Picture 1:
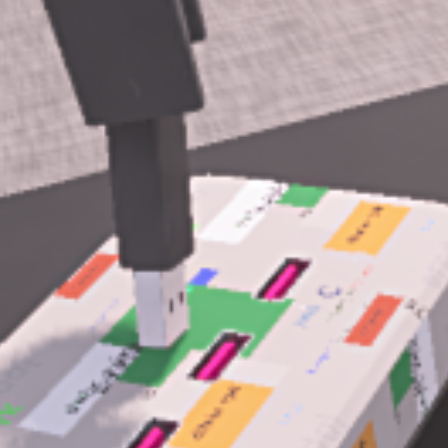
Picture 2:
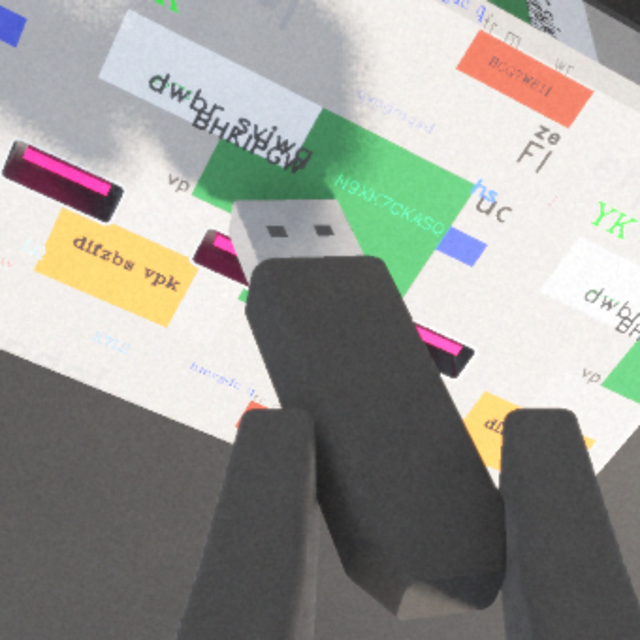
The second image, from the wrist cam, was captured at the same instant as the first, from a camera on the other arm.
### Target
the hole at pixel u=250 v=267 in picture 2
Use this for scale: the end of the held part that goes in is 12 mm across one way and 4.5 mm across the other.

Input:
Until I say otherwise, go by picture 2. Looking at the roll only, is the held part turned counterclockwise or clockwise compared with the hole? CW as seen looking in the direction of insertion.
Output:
counterclockwise

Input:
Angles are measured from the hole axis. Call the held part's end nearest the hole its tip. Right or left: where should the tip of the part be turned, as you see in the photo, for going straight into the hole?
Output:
right

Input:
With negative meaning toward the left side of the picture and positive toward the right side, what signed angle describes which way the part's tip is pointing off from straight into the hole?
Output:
-20°

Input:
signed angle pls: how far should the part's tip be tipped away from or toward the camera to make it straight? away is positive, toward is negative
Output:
+6°

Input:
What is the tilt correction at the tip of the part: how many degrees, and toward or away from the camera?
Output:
6° away from the camera

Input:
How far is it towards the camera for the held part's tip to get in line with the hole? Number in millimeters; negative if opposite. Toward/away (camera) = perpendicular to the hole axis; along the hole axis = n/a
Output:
-9

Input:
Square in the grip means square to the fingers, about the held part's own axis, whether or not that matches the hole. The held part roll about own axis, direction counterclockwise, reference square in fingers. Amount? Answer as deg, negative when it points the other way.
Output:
-13
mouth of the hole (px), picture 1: (219, 356)
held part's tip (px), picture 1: (165, 337)
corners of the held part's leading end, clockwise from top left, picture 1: (139, 346), (162, 326), (189, 327), (167, 348)
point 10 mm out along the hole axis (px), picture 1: (204, 303)
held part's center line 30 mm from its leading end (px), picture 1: (147, 139)
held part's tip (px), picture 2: (282, 215)
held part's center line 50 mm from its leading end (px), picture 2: (436, 563)
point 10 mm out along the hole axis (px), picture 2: (243, 316)
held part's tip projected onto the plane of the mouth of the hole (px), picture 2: (283, 204)
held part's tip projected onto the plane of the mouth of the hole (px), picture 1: (168, 348)

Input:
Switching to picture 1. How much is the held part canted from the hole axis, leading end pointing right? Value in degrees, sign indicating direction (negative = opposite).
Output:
-12

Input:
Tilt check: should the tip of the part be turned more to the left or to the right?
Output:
right
